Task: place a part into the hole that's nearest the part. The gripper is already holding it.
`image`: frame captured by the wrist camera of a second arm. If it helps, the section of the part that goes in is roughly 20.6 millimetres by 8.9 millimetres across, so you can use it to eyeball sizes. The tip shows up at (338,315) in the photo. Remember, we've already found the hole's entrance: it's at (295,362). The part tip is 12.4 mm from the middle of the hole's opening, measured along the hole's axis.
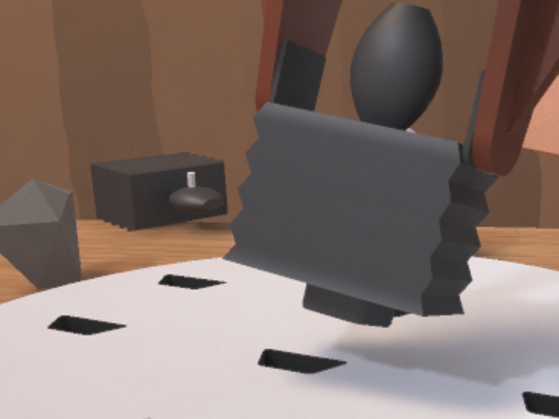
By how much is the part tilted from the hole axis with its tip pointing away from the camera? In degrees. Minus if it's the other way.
-10
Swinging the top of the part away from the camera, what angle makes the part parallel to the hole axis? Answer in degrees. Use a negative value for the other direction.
-10
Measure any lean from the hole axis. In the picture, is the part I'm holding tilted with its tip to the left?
Yes
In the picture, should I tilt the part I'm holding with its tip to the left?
No
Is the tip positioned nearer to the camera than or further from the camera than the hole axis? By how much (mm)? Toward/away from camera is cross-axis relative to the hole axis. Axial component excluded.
7.0 mm nearer
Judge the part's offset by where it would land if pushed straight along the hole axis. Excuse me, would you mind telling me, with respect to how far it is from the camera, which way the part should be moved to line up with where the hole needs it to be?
Farther from the camera
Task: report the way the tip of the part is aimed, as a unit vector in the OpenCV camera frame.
[-0.23, 0.97, 0.08]
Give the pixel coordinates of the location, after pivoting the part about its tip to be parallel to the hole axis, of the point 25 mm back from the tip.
(333,195)
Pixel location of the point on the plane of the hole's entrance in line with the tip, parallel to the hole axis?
(340,371)
